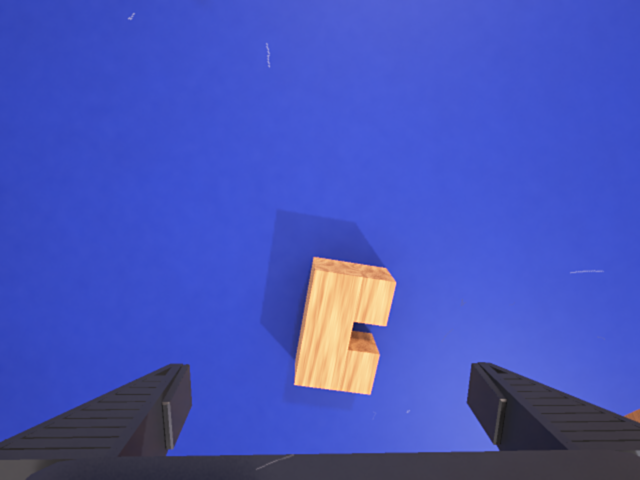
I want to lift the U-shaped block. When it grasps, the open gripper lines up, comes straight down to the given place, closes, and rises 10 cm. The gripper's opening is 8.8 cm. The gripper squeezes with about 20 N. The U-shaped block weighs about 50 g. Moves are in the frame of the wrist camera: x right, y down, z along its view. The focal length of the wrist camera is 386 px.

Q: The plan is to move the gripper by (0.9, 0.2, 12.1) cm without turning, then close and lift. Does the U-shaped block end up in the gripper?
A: Yes

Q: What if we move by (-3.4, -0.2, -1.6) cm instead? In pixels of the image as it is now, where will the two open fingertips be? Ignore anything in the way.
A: (44, 401) and (369, 398)
